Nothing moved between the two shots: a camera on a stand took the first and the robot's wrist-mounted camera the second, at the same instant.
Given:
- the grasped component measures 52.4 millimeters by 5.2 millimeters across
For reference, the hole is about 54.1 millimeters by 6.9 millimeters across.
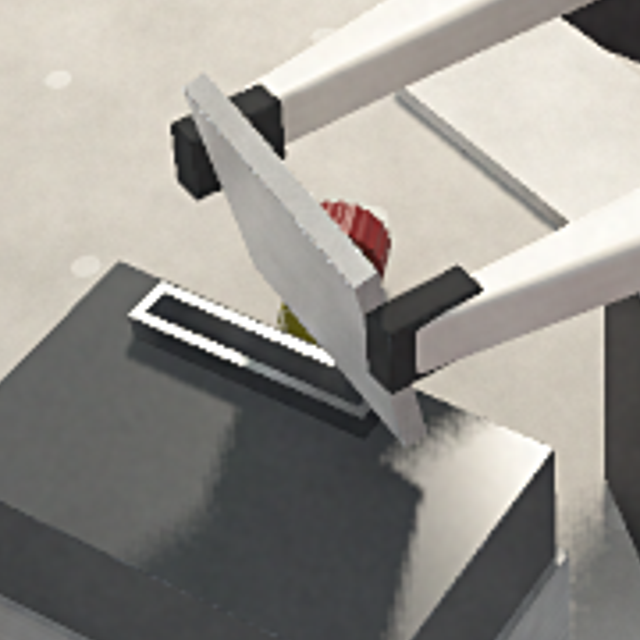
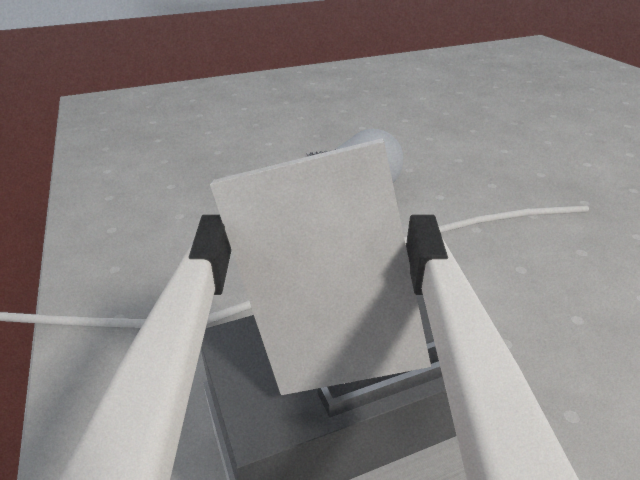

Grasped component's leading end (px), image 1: (339, 349)
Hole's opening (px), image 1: (259, 347)
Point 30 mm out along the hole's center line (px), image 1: (245, 246)
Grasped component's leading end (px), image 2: (354, 377)
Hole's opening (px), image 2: (396, 367)
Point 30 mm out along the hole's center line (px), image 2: (403, 307)
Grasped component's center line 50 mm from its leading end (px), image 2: (319, 246)
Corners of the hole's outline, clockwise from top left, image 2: (325, 383), (453, 340), (463, 352), (332, 398)
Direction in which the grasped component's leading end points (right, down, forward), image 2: [0.25, 0.91, 0.34]
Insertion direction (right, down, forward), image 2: [0.02, 0.81, 0.58]
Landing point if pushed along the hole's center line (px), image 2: (354, 389)
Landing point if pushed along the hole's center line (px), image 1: (341, 371)
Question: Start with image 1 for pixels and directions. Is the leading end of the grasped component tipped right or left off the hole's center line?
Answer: Right
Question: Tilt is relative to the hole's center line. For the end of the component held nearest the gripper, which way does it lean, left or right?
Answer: left
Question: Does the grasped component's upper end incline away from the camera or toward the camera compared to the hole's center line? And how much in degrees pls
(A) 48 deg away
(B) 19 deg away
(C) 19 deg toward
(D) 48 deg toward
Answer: C
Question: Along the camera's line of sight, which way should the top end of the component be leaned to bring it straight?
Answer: Away from the camera
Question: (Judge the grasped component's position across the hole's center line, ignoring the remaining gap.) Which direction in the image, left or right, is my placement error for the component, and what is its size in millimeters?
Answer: Right, 16 mm
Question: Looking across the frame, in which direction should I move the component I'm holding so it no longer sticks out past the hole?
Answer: To the left.
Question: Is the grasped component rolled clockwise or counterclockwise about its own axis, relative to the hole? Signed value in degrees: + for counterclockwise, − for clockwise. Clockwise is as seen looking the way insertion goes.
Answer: -22
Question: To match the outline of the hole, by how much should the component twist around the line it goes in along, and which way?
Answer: Anticlockwise, 22°.
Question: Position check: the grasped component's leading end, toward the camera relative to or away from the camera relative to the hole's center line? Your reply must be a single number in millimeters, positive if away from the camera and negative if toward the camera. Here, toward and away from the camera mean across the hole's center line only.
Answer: -9
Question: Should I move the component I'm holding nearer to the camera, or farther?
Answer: I should move it farther.
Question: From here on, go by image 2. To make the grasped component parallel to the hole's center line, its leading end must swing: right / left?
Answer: Left
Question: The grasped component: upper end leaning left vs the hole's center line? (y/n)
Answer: Yes
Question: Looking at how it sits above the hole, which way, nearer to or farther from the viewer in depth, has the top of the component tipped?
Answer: Away from the viewer
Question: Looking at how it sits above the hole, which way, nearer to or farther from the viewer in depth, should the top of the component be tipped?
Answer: Toward the viewer
